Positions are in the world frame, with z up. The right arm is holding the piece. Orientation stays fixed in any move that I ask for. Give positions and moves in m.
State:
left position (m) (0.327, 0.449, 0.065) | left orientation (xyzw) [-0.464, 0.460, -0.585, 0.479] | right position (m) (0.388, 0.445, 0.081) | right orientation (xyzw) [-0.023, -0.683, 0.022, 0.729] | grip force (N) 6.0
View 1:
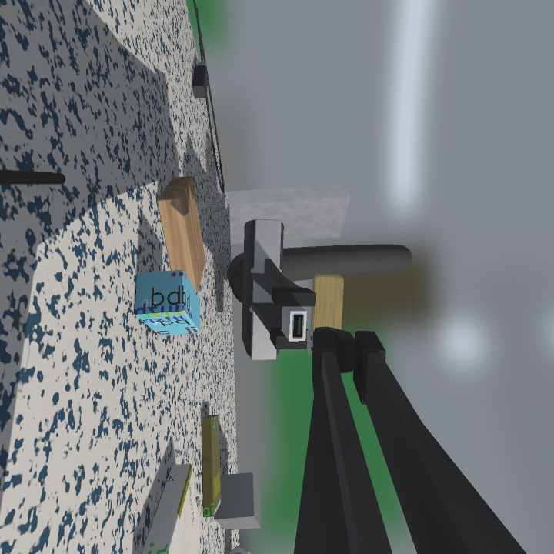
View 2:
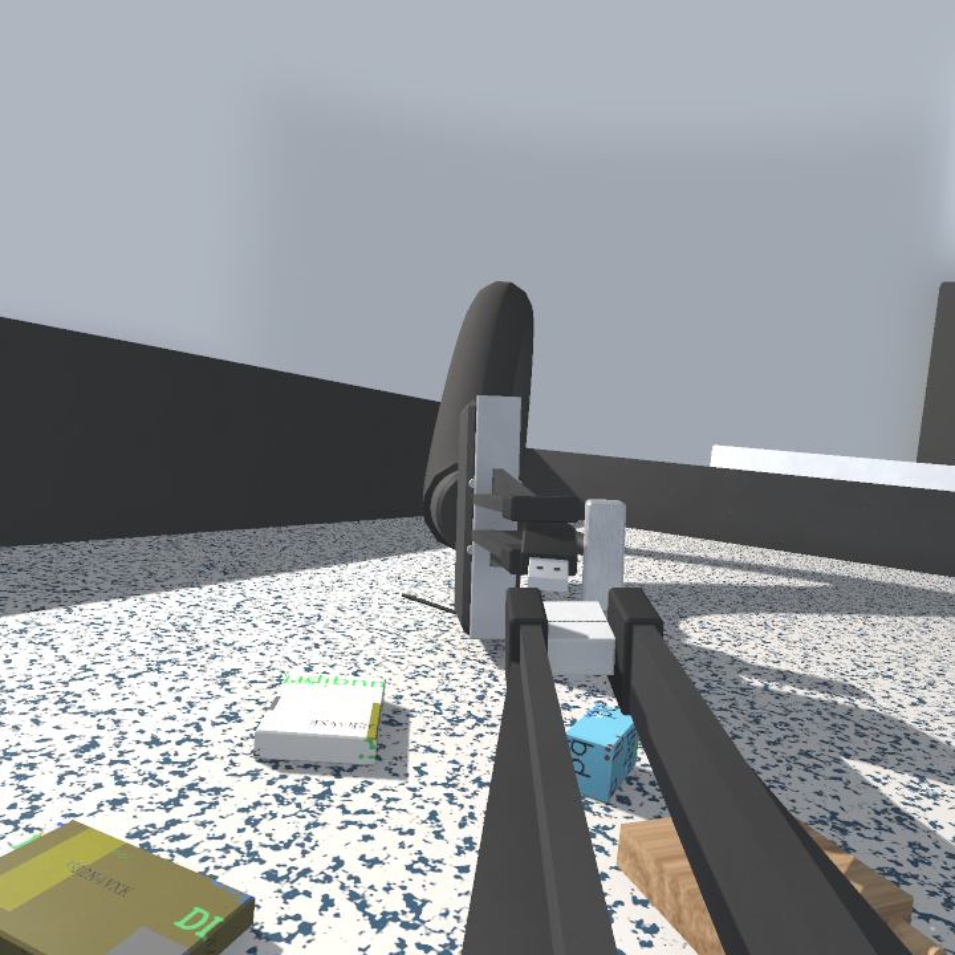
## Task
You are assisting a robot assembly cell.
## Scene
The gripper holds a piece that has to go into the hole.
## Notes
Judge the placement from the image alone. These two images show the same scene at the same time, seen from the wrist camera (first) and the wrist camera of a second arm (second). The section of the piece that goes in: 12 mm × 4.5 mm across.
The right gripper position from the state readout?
(0.388, 0.445, 0.081)

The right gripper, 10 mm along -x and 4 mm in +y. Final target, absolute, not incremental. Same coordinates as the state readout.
(0.378, 0.449, 0.081)
